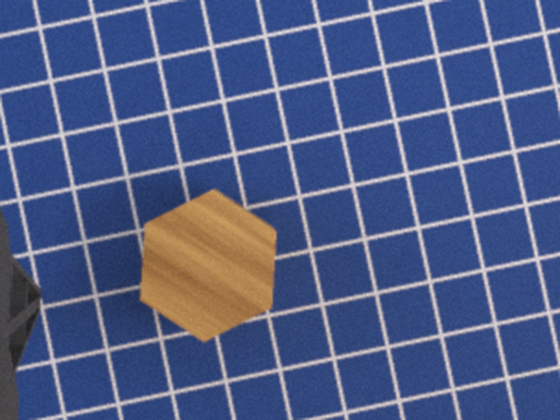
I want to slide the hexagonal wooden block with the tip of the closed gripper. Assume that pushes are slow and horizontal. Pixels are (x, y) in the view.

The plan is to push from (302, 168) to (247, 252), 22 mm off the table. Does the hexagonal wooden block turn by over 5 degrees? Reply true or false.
true
